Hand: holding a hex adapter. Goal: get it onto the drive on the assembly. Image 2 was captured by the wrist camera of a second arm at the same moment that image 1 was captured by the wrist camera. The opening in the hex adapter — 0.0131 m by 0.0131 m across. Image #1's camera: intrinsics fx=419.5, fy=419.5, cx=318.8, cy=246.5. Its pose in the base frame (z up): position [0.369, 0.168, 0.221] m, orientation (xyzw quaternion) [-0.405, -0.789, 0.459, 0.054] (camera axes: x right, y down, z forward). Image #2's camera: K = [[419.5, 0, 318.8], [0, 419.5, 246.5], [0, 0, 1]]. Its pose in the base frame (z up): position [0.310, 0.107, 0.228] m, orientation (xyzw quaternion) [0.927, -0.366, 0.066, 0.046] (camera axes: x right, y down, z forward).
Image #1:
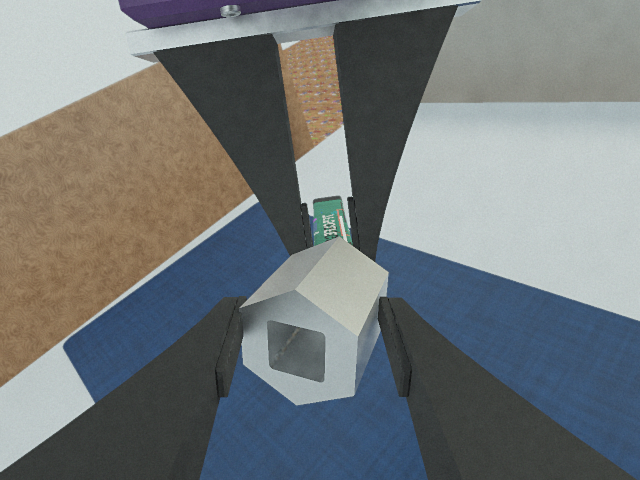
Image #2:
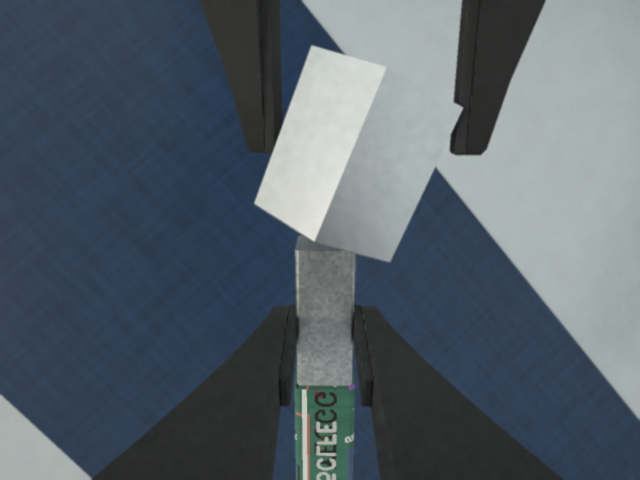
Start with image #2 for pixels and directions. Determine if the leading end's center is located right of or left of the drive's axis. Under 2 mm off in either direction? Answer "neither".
neither
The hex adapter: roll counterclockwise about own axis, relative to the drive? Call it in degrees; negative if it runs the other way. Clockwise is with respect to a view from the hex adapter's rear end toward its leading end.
-9
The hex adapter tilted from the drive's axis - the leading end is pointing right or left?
Left
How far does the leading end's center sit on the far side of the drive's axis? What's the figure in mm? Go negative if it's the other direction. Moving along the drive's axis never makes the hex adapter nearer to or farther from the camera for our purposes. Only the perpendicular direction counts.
-9.7
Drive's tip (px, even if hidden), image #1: (341, 307)
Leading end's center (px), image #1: (337, 287)
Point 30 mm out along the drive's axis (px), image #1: (350, 376)
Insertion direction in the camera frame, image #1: [-0.02, -0.38, 0.93]
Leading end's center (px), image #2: (326, 226)
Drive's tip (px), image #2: (325, 242)
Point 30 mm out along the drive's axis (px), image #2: (325, 99)
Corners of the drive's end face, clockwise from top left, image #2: (298, 235), (351, 235), (356, 250), (294, 250)
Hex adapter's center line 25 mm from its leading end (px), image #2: (379, 101)
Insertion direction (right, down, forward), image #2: [0.00, 0.96, 0.27]
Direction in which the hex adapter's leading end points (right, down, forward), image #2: [-0.37, 0.89, 0.26]
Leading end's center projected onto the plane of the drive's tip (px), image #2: (326, 255)
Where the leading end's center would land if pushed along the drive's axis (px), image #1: (336, 278)
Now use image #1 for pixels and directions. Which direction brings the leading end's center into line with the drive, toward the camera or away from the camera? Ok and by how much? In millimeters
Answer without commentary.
Away, 9.7 mm
